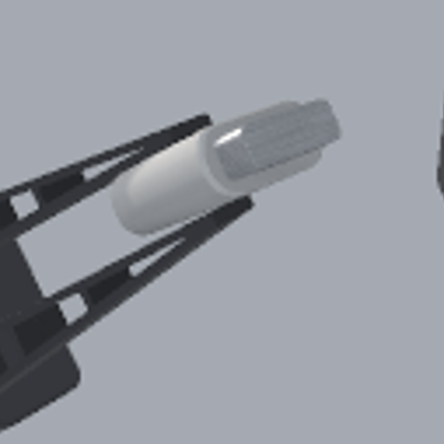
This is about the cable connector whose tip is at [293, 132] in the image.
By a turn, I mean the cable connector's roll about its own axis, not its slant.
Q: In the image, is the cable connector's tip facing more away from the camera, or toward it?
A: Toward
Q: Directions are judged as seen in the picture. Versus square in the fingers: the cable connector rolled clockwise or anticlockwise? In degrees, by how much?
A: Clockwise, 5°
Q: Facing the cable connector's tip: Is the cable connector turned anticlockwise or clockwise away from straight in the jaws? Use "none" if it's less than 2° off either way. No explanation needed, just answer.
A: Clockwise
